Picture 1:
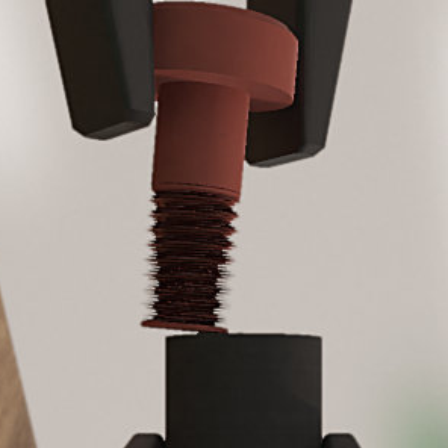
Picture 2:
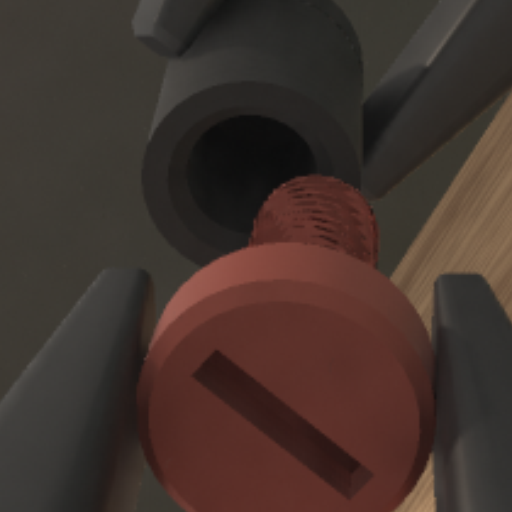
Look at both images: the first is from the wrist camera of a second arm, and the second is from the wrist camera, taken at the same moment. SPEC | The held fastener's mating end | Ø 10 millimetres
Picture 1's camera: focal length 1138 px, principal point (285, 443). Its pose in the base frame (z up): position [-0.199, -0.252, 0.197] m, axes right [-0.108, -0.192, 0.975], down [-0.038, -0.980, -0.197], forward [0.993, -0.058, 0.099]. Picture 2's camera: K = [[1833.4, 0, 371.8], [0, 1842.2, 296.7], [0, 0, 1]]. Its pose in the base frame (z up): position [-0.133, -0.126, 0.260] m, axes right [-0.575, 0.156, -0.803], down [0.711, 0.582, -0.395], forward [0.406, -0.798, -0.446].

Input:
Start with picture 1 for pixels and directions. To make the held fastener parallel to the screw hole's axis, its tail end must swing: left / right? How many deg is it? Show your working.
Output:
Tip at (184, 331)
30 mm back along its center line: (208, 47)
If it were straight, that would be at (183, 50)
The difference has a component of 24.9 px right
At about 9.42 px/mm, that's 24.9 / 9.42 = 2.6 mm
Its tail end leans asin(2.6 / 30) = 5° that way, so its tip points left
So: 5° left

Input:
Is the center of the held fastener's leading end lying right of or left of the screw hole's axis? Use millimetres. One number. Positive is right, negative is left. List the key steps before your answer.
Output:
Tip at (184, 331), screw hole at (243, 337)
Gap along the axis ≈ 0.6 mm
Pushed straight in, it lands at (184, 337)
Its miss has a component of 59.2 px left
Scale that way ≈ 9.24 px/mm
Offset = 59.2 / 9.24 = 6.4 mm
So: -6.4

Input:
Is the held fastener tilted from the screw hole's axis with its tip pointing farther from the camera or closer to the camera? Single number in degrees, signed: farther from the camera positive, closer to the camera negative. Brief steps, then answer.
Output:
Tip at (184, 331)
30 mm back along its center line: (208, 47)
If it were straight, that would be at (183, 50)
The difference has a component of 5.0 px closer to the camera
At about 2.9 px/mm, that's 5.0 / 2.9 = 1.7 mm
Its tail end leans asin(1.7 / 30) = 3° that way, so its tip points farther from the camera
So: 3
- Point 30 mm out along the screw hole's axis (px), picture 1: (243, 57)
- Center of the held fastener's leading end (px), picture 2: (317, 231)
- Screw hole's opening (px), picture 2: (251, 183)
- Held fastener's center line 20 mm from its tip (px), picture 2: (298, 341)
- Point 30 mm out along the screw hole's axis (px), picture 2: (223, 392)
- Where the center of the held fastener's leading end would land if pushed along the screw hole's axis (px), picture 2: (317, 228)
